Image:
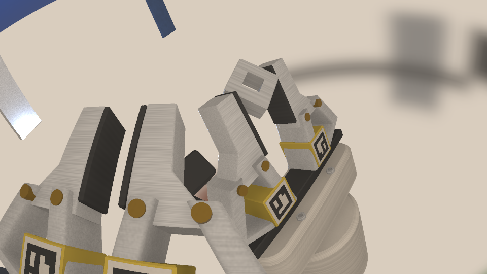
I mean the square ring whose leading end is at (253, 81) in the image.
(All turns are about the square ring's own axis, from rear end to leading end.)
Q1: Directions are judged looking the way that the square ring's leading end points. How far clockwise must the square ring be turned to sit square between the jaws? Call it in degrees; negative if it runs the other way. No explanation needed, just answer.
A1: -22
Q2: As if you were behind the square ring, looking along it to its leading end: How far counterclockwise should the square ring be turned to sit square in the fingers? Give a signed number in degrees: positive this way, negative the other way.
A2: +22
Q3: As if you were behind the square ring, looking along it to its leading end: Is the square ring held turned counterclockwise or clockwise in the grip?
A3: clockwise
